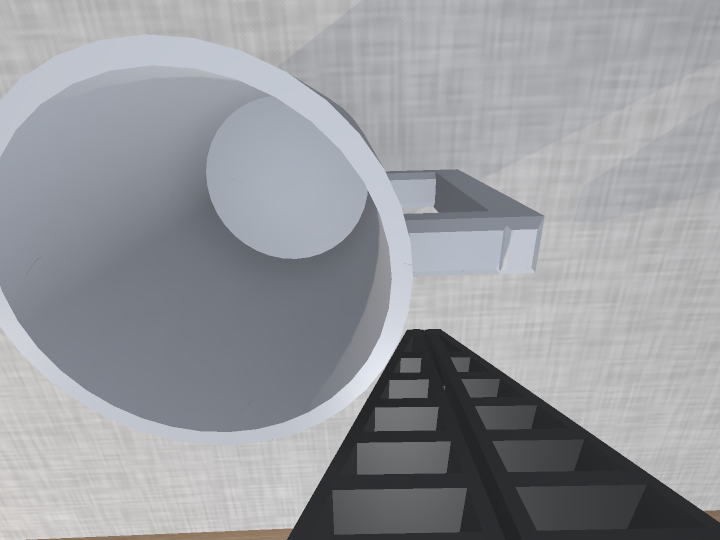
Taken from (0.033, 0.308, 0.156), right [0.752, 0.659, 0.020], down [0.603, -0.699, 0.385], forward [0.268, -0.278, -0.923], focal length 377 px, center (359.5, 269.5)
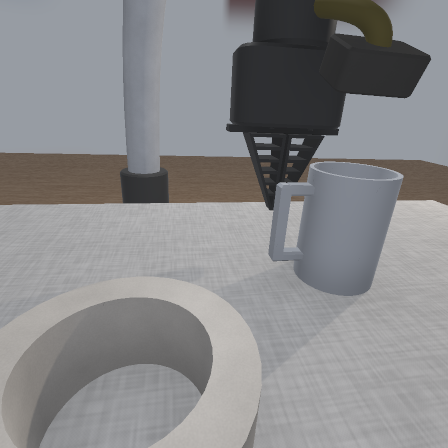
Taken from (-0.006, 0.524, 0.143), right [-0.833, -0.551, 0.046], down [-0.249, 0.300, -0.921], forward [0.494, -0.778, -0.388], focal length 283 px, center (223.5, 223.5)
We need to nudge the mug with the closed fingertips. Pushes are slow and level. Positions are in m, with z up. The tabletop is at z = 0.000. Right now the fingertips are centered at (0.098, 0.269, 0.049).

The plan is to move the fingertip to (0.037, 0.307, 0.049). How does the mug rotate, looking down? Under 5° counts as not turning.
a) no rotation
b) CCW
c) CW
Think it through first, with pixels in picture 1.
The push goes from (422, 346) to (359, 125).
In picture 1, it goes mostly up.
The center of mass is at (288, 206). Projected to the push's height, it's at (286, 210).
The push's line passes right of the center of mass.
Pushing up, right of the center of mass, turns it counterclockwise.
Answer: b

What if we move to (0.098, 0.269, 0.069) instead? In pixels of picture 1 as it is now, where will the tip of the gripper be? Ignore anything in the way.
(434, 386)

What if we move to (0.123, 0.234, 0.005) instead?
(393, 367)

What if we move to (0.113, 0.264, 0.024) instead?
(429, 337)

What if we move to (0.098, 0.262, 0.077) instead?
(422, 421)

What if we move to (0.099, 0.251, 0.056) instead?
(392, 394)

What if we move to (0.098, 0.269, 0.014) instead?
(407, 298)
